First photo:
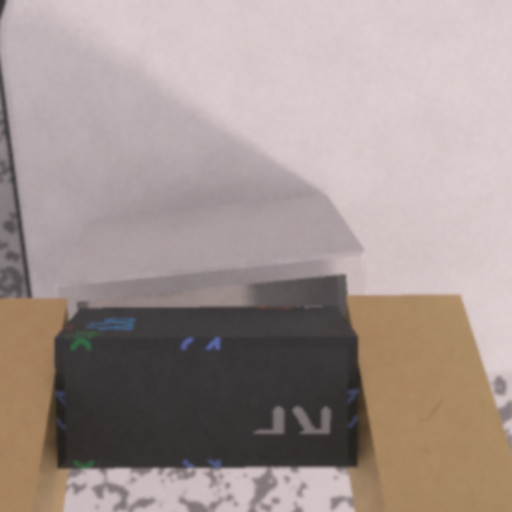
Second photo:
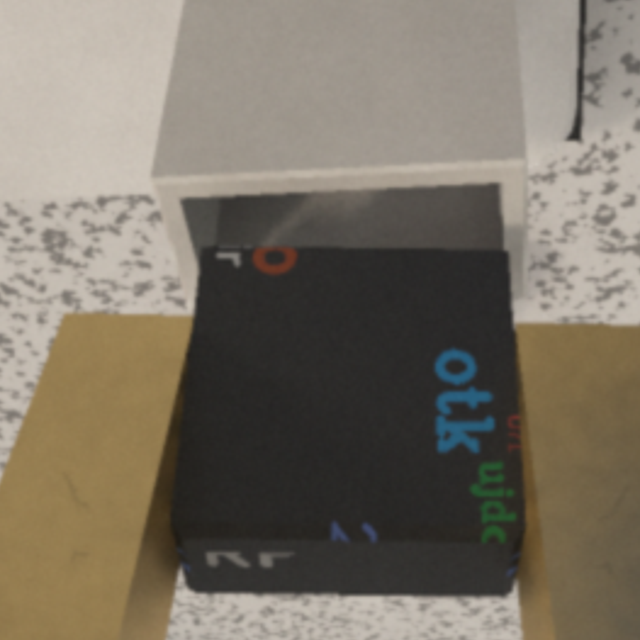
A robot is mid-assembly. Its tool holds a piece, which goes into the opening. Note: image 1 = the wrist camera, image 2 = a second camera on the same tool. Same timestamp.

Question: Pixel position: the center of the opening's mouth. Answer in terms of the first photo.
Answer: (217,351)
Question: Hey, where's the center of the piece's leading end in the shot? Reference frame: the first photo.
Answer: (209,361)
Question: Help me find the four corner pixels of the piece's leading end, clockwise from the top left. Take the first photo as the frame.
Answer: (90,315), (327,313), (327,406), (92,408)
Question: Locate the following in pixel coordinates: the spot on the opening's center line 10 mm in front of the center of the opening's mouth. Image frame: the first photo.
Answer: (218,375)
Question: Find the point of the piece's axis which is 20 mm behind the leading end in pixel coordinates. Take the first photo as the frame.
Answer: (206,396)
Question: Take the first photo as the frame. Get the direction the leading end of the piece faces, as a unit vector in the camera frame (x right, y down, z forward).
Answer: [0.02, -0.18, 0.98]
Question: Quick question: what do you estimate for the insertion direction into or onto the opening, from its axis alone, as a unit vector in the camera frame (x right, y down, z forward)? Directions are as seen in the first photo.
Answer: [0.01, -0.26, 0.97]
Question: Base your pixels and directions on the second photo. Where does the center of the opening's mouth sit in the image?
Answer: (347,243)
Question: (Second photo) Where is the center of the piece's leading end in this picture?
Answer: (355,281)
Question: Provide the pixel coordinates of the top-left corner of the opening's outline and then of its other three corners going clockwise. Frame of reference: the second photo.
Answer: (179,198), (502,182), (504,287), (206,299)
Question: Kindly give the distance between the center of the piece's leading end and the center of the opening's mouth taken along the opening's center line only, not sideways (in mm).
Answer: 4.1 mm
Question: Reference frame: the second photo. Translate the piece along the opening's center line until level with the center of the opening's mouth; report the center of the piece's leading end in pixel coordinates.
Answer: (356,243)
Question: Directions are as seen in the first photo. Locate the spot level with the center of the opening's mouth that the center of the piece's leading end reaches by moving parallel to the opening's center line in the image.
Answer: (209,352)
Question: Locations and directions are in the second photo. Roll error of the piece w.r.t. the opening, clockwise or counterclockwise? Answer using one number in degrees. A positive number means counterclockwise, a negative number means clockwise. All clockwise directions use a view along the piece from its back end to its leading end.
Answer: -5.5
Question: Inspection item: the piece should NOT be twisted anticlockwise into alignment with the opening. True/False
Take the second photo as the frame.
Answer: False
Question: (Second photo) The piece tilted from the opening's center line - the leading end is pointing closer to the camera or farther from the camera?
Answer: Closer
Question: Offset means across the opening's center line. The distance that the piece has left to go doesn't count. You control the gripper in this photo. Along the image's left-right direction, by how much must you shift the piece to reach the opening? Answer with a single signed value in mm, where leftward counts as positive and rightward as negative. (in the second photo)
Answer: +0.8 mm
